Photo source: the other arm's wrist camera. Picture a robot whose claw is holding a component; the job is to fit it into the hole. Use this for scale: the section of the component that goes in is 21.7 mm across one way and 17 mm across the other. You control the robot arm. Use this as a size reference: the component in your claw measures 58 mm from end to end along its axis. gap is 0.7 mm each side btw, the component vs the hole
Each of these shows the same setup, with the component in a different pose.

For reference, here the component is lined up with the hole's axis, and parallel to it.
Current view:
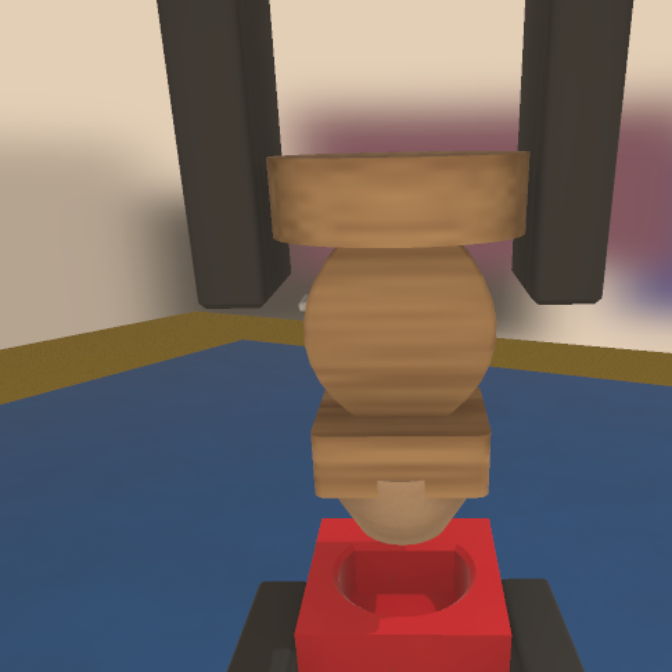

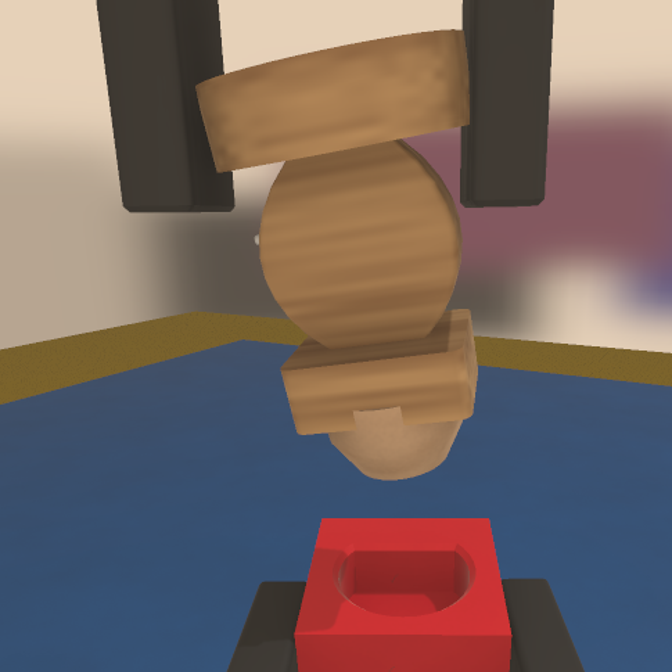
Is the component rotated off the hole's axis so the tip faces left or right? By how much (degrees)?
9 deg right
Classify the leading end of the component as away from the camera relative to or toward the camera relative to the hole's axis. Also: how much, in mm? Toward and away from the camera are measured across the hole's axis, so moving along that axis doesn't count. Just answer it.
0.1 mm away
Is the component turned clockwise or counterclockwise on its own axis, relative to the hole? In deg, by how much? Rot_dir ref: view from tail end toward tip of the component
8 deg clockwise
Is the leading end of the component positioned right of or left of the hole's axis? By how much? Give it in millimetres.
0.1 mm right
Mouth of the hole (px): (403, 568)
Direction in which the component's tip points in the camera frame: [0.18, 0.90, 0.39]

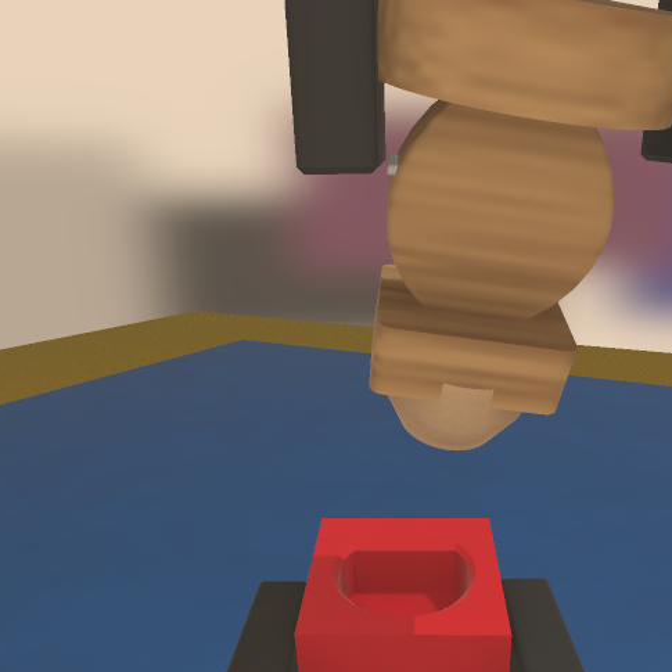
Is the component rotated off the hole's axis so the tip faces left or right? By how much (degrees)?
10 deg left
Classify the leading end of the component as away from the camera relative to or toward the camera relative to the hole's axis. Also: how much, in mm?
0.2 mm toward
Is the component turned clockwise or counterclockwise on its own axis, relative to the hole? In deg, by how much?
2 deg counterclockwise
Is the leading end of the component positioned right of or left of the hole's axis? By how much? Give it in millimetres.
7.0 mm right
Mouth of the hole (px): (403, 568)
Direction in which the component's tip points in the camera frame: [-0.14, 0.81, 0.58]

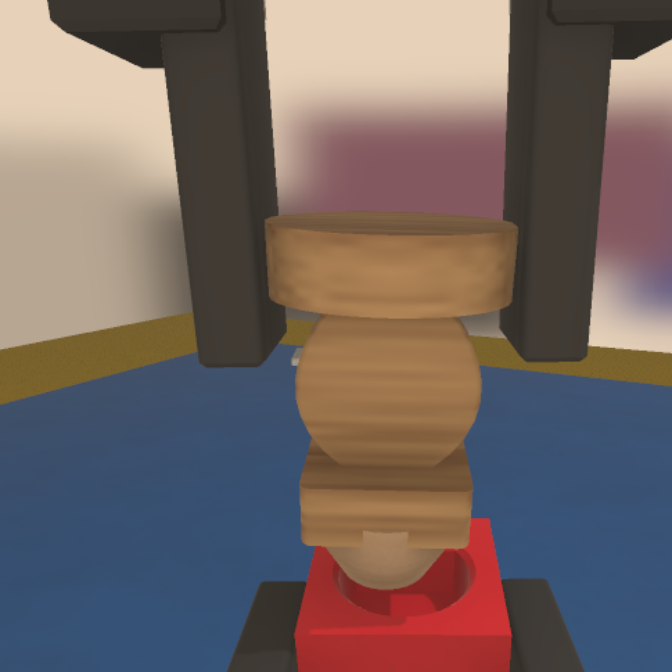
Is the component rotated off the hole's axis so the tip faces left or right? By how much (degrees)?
2 deg left
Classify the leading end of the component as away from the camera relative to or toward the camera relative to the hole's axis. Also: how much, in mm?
0.3 mm away
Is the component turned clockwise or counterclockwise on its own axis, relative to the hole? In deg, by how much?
1 deg counterclockwise
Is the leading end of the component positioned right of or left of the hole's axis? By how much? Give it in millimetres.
3.3 mm left
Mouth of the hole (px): (403, 568)
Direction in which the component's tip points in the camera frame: [-0.02, 0.92, 0.40]

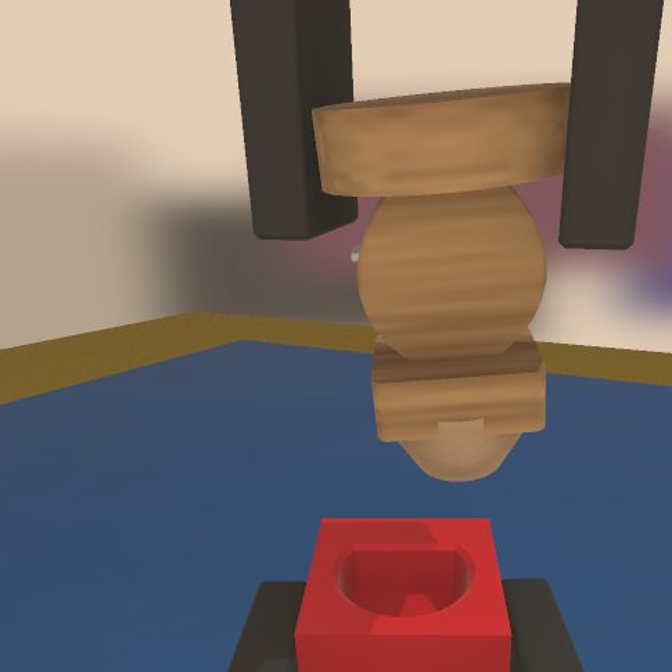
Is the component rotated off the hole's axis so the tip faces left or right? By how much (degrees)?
4 deg right
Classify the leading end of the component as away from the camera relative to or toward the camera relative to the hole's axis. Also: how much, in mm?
8.6 mm away
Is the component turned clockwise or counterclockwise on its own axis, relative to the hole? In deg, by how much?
0 deg
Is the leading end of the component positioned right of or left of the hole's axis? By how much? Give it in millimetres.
9.7 mm right
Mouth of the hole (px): (403, 568)
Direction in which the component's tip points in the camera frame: [0.09, 0.88, 0.47]

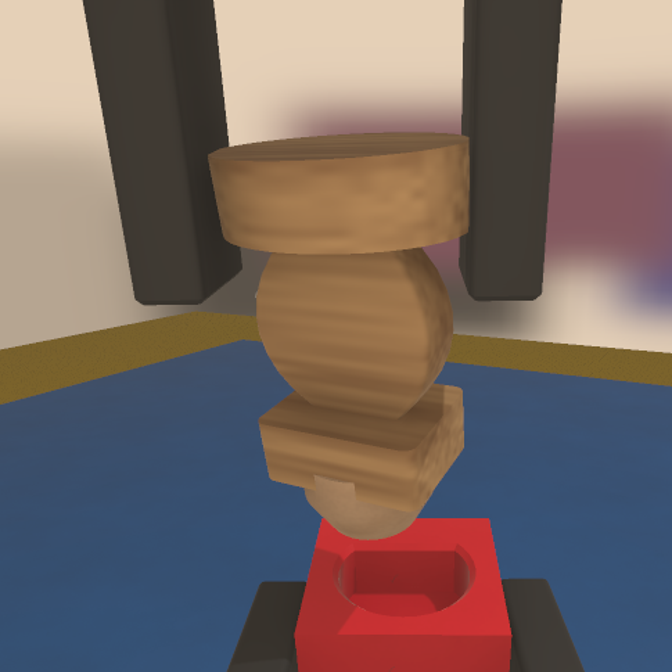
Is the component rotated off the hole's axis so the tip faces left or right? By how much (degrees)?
3 deg right
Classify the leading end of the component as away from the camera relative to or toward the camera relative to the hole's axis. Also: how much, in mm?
0.1 mm away
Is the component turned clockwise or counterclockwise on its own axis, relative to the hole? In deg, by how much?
25 deg clockwise
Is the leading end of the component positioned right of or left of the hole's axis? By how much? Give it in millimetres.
4.9 mm left
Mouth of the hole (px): (403, 568)
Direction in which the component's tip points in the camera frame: [0.08, 0.88, 0.48]

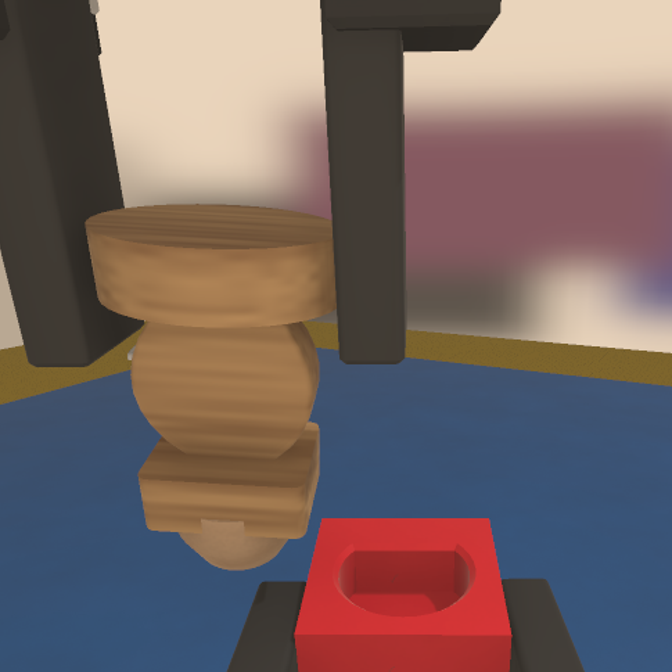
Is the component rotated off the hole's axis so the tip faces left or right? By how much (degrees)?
3 deg left
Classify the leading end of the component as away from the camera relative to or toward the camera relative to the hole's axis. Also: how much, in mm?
10.4 mm away
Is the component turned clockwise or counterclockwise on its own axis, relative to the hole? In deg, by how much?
0 deg
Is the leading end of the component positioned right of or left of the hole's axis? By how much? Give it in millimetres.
28.3 mm left
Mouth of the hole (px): (403, 568)
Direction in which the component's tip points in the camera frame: [-0.05, 0.87, 0.49]

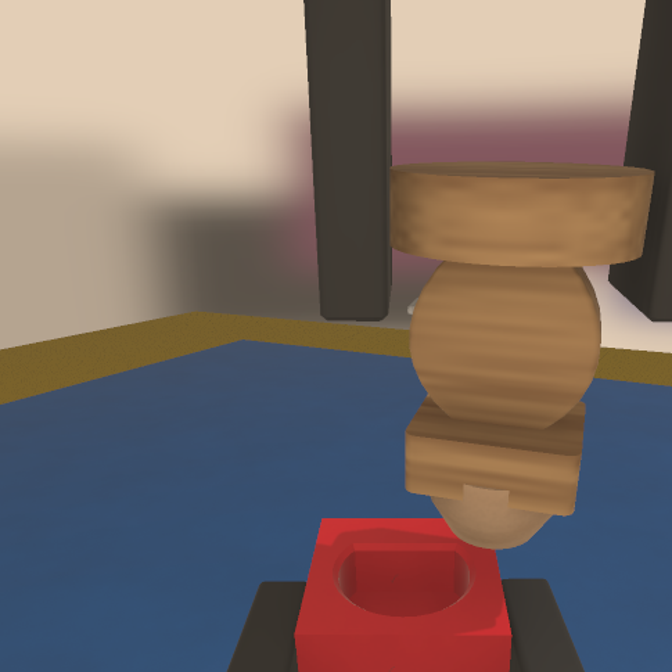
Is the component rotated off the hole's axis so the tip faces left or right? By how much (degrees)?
1 deg left
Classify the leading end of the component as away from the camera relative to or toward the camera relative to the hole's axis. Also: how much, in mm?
3.1 mm away
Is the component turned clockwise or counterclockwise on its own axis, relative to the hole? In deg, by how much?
15 deg clockwise
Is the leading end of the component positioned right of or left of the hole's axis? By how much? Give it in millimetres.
15.1 mm right
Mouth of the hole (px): (403, 568)
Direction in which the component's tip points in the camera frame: [0.00, 0.90, 0.43]
